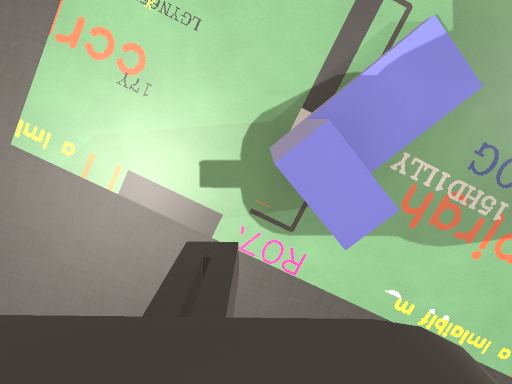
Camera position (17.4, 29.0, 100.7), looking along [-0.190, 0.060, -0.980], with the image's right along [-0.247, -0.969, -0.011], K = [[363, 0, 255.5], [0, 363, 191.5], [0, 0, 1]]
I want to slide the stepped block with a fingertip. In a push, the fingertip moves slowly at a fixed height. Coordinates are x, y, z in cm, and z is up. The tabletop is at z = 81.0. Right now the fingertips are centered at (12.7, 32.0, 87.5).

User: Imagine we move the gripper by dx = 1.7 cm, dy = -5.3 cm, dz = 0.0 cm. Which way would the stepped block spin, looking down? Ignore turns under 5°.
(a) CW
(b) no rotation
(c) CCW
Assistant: b
